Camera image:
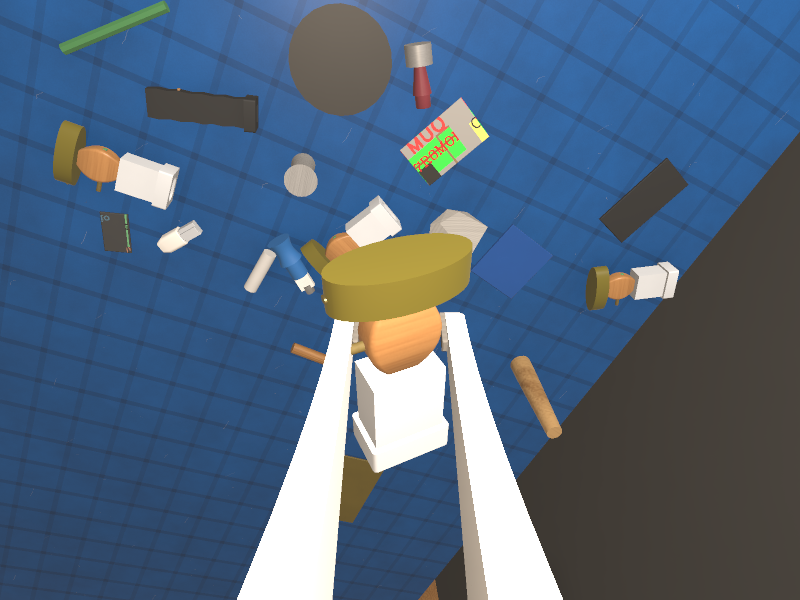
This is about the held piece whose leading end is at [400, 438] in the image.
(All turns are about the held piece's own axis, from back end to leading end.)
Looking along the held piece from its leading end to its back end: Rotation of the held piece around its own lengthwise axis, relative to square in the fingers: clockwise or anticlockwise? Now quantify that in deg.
clockwise, 26°
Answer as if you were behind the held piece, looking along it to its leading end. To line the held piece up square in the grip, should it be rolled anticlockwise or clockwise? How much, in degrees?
clockwise, 26°
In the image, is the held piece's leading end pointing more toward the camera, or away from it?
away
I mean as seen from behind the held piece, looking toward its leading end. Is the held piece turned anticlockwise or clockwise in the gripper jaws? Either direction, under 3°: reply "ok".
anticlockwise
